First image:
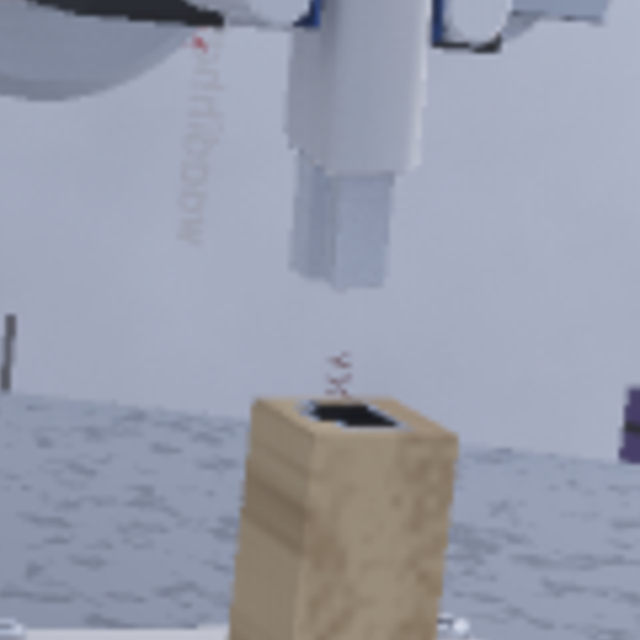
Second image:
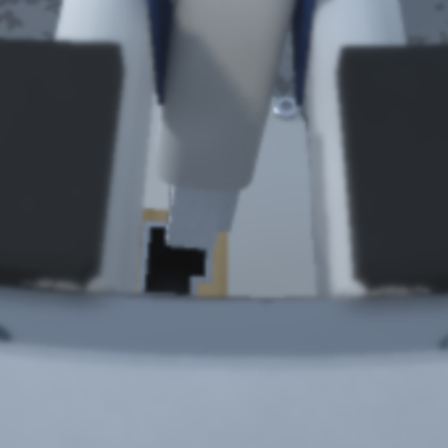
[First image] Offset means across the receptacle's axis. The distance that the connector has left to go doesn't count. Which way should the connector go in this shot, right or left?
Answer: It should go right.
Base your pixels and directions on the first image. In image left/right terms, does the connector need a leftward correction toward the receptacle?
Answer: No
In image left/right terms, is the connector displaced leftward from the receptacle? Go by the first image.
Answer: Yes
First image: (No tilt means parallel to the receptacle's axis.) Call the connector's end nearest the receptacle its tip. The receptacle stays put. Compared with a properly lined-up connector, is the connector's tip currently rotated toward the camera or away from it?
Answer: The tip is rotated 11.0° away from the camera.
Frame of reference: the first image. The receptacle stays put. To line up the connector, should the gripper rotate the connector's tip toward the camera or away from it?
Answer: Rotate the tip 11.0° toward the camera.
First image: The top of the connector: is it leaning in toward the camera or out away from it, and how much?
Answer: In toward the camera, 11.0 degrees
